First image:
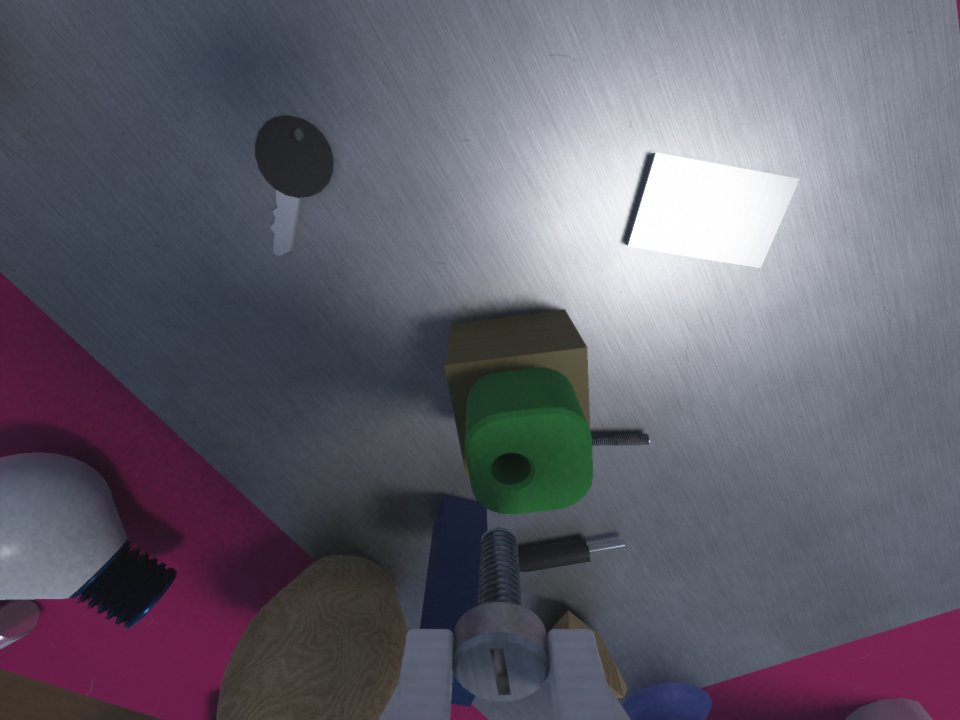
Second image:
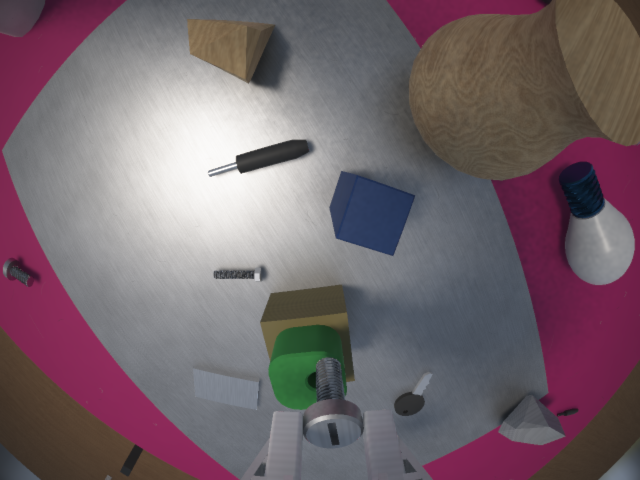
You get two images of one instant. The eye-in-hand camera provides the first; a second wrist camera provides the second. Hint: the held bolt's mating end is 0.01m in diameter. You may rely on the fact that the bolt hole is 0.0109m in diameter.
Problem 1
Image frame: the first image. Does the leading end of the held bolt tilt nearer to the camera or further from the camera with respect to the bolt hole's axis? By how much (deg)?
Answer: further, 5 degrees
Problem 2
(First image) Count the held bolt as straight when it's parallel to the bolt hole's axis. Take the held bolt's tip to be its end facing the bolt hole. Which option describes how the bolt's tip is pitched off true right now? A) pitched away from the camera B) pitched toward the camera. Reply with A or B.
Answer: A
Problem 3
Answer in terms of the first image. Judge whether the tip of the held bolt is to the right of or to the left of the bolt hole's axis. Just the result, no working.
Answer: left
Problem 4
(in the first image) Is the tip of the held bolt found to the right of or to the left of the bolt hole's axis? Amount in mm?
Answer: left, 5 mm
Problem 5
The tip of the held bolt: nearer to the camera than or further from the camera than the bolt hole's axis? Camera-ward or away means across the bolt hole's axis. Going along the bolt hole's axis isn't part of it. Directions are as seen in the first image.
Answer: further
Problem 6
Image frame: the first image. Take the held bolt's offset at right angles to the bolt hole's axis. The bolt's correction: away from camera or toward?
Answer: Toward the camera.
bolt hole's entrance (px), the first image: [511, 471]
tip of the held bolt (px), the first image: [498, 541]
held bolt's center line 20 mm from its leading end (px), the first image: [499, 609]
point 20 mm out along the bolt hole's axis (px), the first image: [517, 530]
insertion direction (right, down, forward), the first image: [0.00, -0.42, 0.91]
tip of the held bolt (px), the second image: [328, 366]
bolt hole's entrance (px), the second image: [319, 382]
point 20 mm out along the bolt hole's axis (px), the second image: [319, 413]
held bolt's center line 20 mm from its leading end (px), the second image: [331, 403]
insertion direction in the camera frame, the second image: [0.00, -0.23, 0.97]
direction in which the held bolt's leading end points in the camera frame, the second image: [-0.03, -0.31, 0.95]
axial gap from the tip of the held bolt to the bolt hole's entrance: 9 mm
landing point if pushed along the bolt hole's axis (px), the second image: [327, 353]
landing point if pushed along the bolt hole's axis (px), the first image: [497, 516]
